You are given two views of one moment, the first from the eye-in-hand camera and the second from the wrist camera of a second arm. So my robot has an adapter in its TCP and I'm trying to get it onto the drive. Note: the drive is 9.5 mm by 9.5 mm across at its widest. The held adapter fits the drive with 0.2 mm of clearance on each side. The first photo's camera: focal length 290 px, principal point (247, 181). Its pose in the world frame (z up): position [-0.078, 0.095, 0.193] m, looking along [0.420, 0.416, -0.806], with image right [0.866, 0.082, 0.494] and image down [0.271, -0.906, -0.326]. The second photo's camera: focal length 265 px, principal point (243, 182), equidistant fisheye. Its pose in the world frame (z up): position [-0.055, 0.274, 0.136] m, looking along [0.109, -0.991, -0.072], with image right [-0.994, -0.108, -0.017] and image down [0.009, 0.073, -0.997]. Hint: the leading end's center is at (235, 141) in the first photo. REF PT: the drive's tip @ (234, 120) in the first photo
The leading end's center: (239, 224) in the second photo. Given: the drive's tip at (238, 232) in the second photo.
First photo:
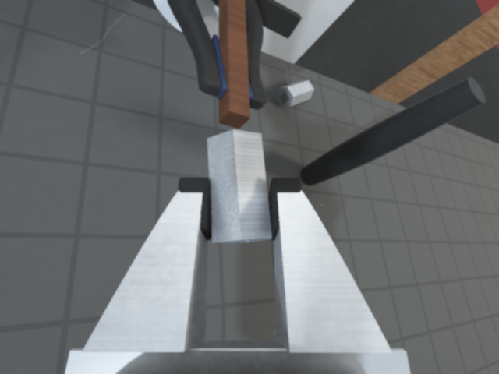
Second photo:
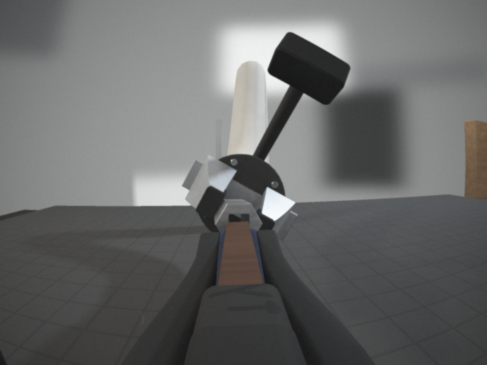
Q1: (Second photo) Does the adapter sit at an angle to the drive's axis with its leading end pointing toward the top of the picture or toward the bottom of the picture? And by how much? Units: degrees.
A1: Up, 4°
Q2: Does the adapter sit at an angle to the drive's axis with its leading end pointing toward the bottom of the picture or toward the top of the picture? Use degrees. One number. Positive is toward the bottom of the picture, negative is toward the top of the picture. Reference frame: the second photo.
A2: -4
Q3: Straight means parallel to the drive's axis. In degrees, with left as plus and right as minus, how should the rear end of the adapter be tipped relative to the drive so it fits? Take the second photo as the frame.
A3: -5°
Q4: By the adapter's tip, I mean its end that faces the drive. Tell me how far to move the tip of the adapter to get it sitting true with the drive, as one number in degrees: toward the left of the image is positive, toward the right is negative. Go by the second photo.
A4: 5°
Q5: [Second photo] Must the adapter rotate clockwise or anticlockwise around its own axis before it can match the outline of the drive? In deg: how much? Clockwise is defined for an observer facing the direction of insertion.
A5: Clockwise, 3°
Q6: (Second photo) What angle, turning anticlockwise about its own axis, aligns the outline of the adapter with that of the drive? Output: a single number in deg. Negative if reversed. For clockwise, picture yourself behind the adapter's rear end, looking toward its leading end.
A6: -3
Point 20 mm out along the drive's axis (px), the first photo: (235, 167)
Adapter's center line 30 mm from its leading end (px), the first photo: (241, 220)
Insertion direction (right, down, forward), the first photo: [-0.03, -0.94, 0.34]
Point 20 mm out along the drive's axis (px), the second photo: (237, 222)
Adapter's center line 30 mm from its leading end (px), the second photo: (233, 216)
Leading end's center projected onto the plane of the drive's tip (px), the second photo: (239, 229)
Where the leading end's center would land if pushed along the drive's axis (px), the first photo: (234, 118)
